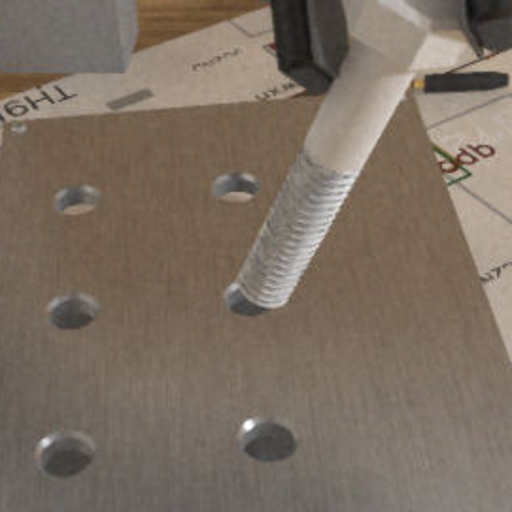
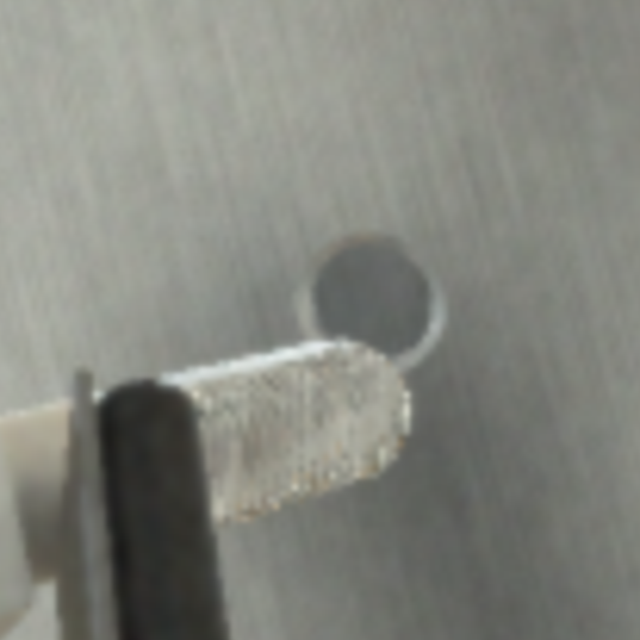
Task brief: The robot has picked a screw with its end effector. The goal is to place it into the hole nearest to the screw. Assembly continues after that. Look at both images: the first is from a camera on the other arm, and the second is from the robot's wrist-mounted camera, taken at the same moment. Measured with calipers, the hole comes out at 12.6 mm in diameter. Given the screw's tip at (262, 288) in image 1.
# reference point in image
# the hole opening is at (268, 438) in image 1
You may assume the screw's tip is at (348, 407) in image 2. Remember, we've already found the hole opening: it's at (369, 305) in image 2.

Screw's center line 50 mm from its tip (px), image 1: (369, 84)
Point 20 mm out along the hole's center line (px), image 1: (268, 379)
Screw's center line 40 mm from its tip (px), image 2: (81, 483)
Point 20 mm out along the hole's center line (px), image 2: (350, 325)
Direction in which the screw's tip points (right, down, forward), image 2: [0.64, -0.01, 0.77]
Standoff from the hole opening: 42 mm
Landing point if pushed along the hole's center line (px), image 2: (389, 349)
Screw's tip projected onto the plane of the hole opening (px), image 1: (263, 423)
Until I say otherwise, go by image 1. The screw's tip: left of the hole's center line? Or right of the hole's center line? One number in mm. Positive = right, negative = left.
-1
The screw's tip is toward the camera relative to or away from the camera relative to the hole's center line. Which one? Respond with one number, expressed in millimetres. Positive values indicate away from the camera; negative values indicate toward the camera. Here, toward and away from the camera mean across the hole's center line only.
+5
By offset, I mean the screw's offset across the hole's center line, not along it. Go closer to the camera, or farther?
Closer.
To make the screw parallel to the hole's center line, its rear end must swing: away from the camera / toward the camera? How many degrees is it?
Away, 2.6 degrees
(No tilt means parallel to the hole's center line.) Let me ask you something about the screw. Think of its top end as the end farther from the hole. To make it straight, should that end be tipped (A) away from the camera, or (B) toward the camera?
A
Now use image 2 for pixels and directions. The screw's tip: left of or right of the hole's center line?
Right
